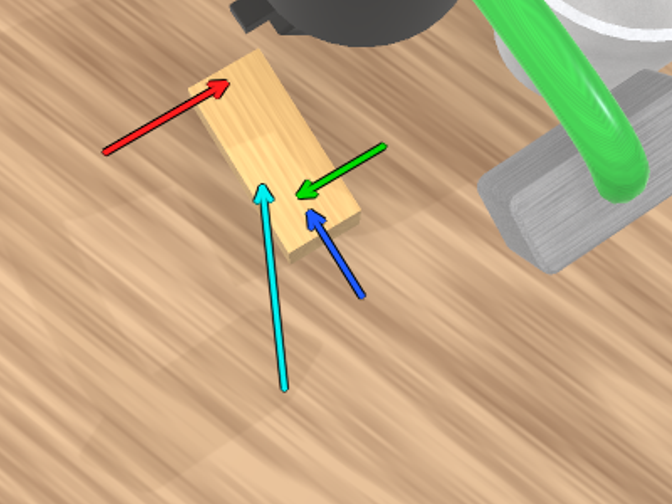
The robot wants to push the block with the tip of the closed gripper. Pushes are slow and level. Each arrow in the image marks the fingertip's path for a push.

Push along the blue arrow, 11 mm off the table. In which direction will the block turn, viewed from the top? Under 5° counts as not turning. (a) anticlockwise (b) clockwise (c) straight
c
